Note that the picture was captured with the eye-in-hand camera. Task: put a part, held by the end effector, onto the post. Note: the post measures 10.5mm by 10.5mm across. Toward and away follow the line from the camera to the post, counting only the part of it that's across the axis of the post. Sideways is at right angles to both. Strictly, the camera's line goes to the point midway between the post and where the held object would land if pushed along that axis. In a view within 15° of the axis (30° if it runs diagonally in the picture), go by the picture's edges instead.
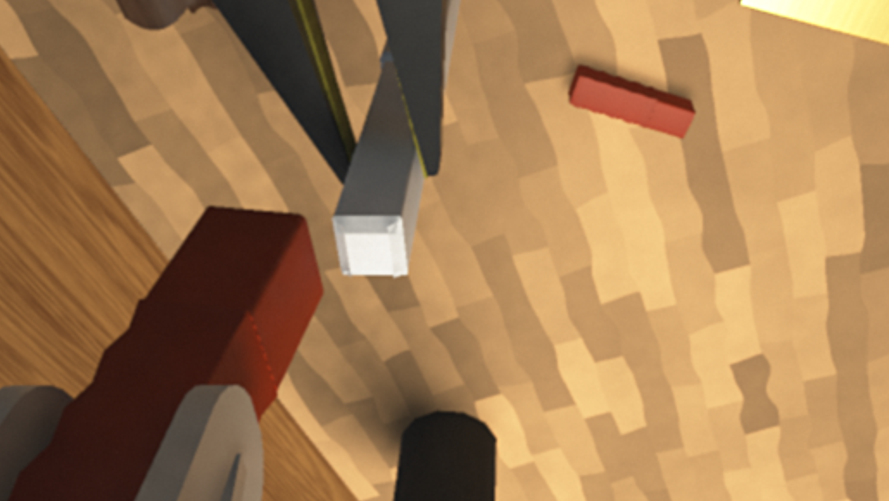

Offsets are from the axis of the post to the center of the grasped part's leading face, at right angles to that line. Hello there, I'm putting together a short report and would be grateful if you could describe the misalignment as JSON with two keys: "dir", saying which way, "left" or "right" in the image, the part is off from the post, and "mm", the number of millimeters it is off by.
{"dir": "left", "mm": 14.1}
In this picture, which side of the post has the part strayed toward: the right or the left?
It has strayed toward the left.
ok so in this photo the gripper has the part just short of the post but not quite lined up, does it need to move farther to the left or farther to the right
farther to the right
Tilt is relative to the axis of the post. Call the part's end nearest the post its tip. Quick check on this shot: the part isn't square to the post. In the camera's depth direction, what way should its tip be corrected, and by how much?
Away from the camera, 9°
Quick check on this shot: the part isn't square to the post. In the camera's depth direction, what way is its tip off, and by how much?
Toward the camera, 9°
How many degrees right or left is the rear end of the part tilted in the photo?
5° left.
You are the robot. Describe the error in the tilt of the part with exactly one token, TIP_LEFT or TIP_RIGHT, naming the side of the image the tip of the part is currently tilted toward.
TIP_RIGHT
